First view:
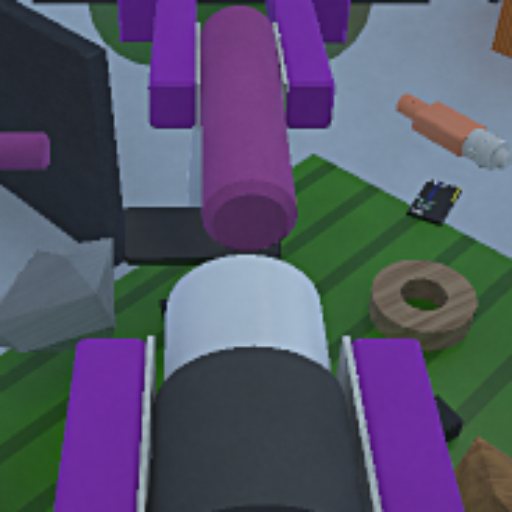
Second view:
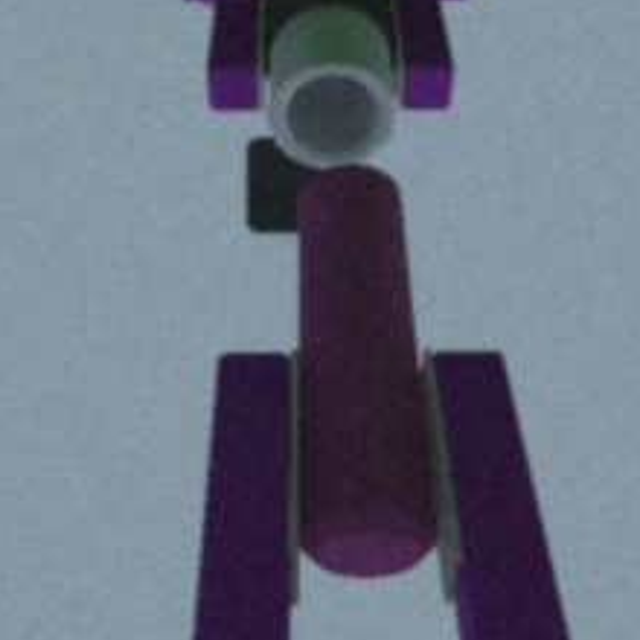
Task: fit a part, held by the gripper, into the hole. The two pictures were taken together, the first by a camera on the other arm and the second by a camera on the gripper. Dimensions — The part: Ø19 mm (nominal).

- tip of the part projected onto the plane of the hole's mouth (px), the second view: (344, 112)
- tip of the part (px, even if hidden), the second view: (349, 194)
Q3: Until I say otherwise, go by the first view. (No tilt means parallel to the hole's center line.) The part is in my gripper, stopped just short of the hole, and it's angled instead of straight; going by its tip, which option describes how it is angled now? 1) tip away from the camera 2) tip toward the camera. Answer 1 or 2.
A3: 1
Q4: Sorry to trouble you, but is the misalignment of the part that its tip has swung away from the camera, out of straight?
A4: Yes
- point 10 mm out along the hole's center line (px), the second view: (333, 148)
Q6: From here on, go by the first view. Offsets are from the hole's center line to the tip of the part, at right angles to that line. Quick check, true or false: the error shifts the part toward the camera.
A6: False
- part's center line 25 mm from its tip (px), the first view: (244, 145)
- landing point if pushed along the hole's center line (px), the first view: (257, 318)
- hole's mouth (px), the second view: (332, 119)
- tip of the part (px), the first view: (250, 223)
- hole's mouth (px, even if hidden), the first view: (243, 311)
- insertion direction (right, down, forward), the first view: [0.00, 0.68, -0.74]
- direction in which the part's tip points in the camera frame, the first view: [0.00, 0.72, -0.69]
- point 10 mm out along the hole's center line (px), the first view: (240, 272)
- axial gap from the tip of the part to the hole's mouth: 2.62 cm
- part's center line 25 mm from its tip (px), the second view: (355, 297)
